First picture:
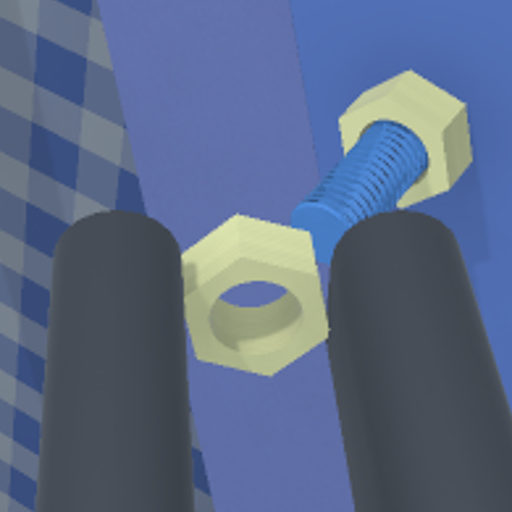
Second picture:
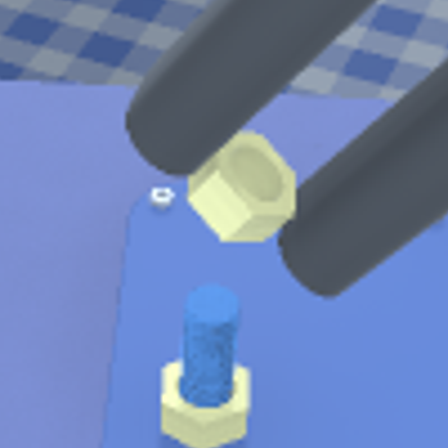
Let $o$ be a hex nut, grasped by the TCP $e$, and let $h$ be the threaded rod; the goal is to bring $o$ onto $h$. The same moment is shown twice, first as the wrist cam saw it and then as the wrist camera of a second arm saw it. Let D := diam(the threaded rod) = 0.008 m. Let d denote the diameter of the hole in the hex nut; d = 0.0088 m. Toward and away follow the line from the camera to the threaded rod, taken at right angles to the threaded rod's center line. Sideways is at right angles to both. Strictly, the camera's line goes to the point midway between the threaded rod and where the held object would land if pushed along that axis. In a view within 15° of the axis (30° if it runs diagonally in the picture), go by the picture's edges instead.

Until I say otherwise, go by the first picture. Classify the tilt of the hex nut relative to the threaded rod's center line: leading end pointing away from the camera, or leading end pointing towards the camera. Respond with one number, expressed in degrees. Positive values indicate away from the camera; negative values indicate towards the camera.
+20.0

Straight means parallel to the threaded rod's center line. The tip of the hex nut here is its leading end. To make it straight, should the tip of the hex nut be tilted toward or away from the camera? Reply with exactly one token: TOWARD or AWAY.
TOWARD

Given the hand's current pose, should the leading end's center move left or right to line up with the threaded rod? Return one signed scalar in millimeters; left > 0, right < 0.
-2.7

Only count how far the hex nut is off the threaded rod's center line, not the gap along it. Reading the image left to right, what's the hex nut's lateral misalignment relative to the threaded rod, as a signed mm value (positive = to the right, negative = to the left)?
-2.7 mm

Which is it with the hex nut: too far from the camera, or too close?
Too close to the camera, 4.1 mm.

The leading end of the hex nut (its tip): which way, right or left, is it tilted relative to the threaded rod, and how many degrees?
Left, 28.4°

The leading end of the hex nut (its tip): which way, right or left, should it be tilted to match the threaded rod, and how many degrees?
Right, 28.4°
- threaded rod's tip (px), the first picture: [321, 235]
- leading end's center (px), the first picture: [250, 272]
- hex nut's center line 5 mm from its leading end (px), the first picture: [254, 305]
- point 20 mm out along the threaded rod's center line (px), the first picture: [223, 346]
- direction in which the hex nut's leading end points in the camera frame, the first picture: [0.00, -0.50, 0.86]
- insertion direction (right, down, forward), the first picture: [0.56, -0.45, 0.70]
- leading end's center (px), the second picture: [226, 201]
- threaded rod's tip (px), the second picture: [212, 302]
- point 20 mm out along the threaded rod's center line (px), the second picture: [222, 192]
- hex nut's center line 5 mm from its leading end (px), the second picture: [248, 181]
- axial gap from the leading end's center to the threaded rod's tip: 14.2 mm
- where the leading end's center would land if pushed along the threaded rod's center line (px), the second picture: [219, 278]
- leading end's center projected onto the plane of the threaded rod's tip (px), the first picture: [320, 196]

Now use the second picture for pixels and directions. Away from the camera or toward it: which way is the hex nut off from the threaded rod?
away

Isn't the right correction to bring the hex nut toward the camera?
Yes
